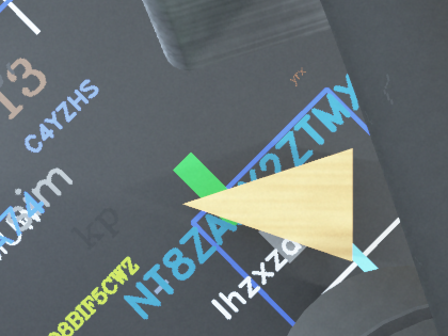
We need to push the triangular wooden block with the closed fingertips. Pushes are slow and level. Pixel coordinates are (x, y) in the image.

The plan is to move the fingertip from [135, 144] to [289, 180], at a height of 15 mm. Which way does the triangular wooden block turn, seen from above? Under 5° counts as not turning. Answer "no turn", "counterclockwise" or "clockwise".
no turn
